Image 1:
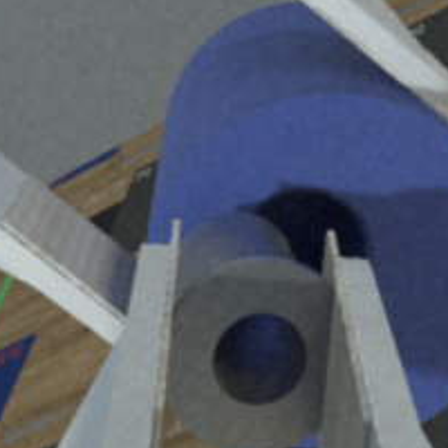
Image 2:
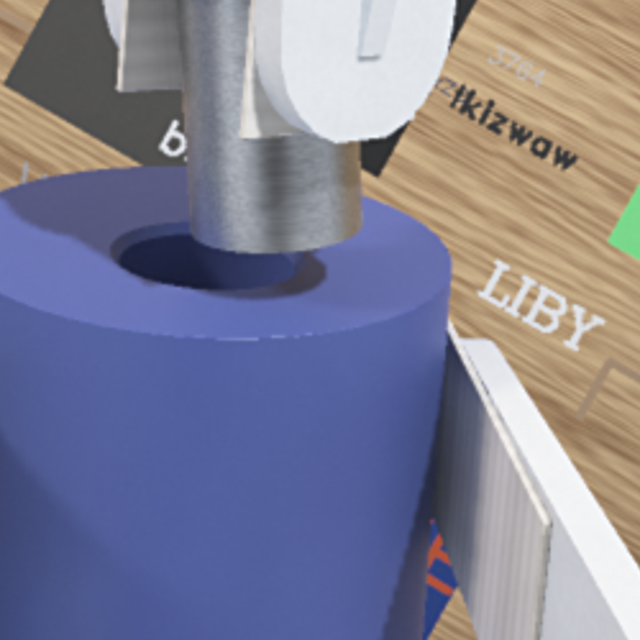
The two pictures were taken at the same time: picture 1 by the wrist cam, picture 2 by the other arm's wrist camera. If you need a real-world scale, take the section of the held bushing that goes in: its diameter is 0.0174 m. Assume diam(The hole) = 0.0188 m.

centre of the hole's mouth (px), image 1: (302, 255)
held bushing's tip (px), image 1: (232, 272)
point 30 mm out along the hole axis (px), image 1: (318, 356)
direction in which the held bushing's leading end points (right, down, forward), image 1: [-0.16, -0.07, 0.98]
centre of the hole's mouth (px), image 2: (207, 253)
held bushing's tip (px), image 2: (277, 226)
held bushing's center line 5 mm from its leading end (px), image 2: (274, 177)
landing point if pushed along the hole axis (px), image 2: (273, 283)
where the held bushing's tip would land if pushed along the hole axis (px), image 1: (232, 255)

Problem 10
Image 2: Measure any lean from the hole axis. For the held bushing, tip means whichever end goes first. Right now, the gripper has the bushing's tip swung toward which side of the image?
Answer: Right

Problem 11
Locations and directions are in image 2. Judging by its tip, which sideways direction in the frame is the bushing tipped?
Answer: Right

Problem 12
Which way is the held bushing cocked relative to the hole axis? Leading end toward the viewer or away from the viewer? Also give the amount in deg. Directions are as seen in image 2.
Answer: 2.0° toward

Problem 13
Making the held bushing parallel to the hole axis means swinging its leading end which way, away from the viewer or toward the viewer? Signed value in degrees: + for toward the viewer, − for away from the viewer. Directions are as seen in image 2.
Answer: -2.0

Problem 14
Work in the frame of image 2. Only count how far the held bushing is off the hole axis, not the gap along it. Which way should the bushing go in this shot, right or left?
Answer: It should go left.

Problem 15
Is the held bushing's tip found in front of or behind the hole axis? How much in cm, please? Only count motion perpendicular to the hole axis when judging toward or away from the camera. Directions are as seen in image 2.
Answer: 0.74 cm in front

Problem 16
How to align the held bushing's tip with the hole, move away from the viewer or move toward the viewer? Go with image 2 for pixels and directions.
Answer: away

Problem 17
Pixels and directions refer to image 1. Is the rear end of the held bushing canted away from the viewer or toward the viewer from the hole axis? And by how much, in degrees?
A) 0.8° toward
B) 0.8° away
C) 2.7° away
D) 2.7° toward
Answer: D

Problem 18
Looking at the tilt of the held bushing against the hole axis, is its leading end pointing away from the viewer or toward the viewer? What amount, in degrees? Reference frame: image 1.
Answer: 2.7° away
